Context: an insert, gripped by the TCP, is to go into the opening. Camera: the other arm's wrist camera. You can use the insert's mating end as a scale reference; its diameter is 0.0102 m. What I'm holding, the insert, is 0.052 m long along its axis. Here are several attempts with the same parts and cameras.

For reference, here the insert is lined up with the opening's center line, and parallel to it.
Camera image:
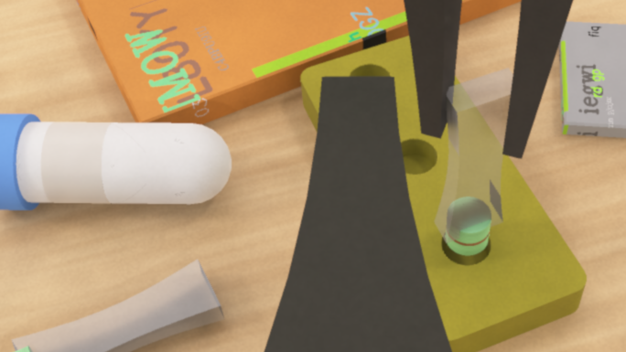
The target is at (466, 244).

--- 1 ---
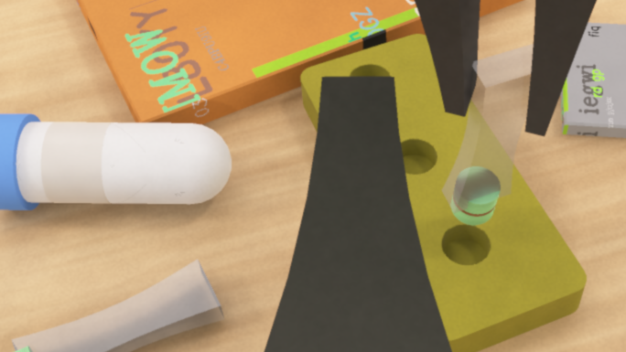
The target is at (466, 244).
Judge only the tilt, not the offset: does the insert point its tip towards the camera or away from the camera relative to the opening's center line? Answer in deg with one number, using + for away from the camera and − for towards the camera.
3
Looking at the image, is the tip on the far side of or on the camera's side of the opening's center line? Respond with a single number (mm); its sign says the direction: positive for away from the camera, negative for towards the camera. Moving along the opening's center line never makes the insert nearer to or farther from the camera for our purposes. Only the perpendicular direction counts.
4.3
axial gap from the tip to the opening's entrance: 9.2 mm

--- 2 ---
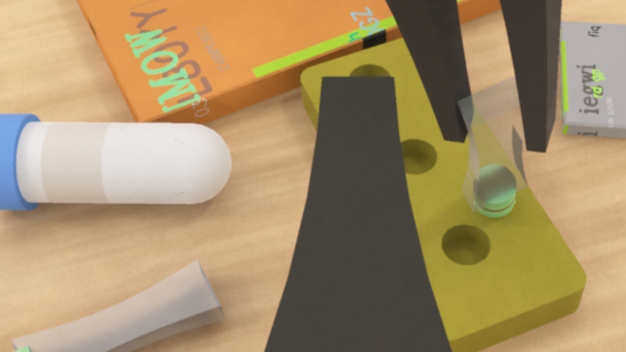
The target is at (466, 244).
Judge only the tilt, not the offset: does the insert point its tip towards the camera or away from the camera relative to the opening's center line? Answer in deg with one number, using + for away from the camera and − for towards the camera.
14
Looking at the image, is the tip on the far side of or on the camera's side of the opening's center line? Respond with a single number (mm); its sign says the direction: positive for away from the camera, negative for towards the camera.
13.1
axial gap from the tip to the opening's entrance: 1.7 mm

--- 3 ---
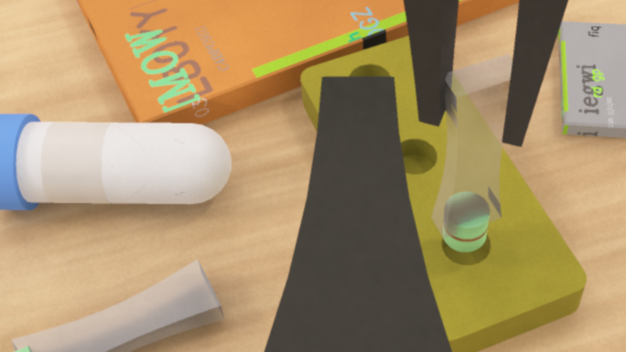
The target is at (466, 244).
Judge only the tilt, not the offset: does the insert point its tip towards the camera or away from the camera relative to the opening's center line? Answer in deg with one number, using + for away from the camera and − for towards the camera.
-2
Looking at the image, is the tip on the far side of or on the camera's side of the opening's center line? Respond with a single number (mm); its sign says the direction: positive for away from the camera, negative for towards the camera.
-2.4
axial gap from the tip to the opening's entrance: 7.4 mm

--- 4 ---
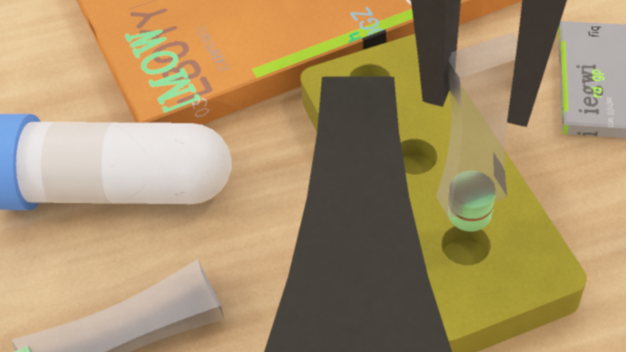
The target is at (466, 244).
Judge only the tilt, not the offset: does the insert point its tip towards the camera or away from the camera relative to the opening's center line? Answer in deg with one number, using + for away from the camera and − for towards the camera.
0
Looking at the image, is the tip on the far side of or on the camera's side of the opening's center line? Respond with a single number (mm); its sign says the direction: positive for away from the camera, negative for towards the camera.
0.5
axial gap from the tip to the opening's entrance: 11.9 mm

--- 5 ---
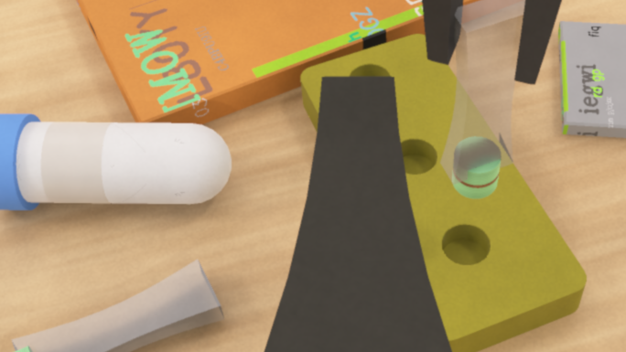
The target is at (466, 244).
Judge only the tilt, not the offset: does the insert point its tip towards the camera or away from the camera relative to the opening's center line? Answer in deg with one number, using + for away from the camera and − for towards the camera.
0
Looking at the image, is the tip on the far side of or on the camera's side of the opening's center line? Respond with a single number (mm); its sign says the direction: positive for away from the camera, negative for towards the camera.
2.9
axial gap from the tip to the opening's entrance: 21.2 mm
